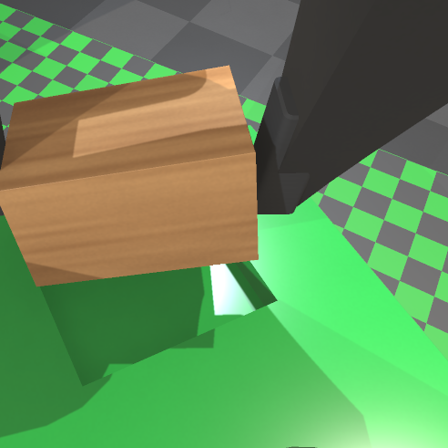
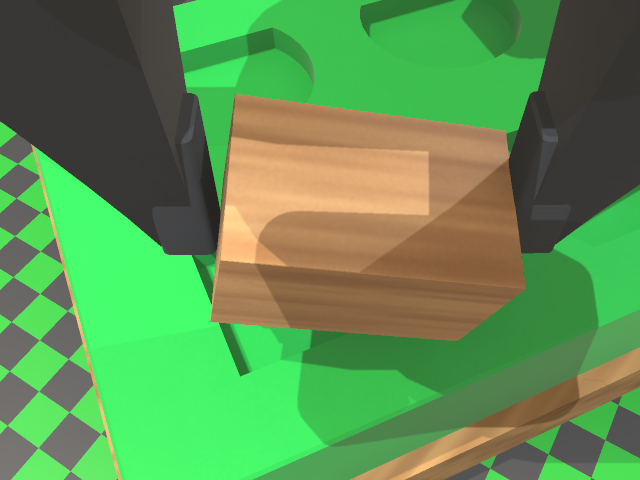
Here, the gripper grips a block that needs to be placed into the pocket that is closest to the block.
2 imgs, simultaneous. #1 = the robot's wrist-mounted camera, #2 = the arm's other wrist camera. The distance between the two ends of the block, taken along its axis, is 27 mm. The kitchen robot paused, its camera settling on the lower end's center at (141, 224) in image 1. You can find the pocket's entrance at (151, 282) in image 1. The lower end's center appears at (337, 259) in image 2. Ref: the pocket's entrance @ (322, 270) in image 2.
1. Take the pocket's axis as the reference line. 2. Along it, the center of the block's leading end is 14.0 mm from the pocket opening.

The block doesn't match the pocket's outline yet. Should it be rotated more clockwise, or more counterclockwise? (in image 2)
It should be rotated more counterclockwise.
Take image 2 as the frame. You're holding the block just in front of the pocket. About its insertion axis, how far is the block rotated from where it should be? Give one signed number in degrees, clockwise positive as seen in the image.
+24°
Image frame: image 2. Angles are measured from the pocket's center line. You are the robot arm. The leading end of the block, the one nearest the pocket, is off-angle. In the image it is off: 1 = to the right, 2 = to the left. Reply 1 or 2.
2
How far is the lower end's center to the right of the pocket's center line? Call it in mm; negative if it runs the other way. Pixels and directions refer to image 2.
+3.0
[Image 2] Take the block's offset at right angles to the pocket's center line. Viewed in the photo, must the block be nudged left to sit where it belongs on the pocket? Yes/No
Yes
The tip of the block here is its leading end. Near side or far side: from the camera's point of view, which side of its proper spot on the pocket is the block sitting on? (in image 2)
Near side
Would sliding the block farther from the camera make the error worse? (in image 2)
No
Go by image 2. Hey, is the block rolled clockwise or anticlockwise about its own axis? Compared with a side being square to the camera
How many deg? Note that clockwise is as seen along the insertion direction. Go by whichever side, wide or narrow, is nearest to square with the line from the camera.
26° anticlockwise
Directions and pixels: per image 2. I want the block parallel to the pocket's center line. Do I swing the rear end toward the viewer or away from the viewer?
Away
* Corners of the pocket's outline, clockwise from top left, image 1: (30, 266), (207, 199), (277, 300), (82, 386)
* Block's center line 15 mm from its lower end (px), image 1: (129, 172)
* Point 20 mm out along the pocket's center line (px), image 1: (158, 235)
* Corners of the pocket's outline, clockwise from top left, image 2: (190, 252), (390, 183), (460, 288), (240, 376)
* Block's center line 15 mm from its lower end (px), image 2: (357, 223)
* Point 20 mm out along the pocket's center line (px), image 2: (322, 210)
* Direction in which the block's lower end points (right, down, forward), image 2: [-0.20, 0.42, 0.88]
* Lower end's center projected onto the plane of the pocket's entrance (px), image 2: (336, 298)
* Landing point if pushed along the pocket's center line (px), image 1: (138, 257)
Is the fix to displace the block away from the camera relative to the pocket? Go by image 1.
No
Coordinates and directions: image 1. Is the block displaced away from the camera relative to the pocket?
Yes
